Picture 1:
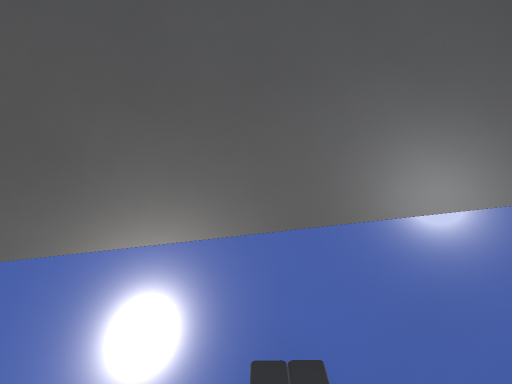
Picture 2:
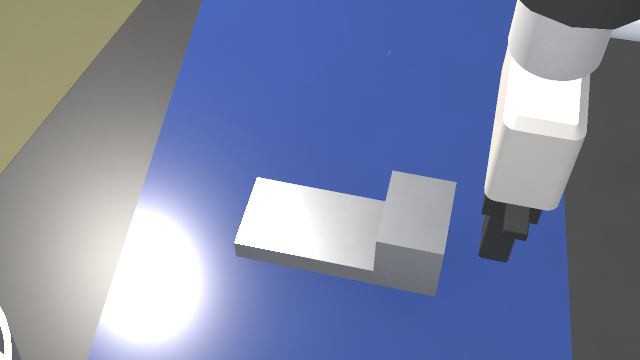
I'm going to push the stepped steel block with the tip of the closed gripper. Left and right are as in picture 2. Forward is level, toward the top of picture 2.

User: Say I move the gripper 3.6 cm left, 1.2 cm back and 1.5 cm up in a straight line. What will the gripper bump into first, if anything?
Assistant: The stepped steel block
